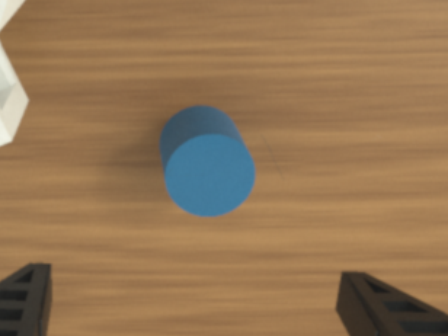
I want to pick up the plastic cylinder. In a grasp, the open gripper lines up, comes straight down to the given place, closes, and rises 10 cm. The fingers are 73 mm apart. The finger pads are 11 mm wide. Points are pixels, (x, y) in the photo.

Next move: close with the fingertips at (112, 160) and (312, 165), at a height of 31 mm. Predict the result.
It's held firmly, and lifts cleanly.
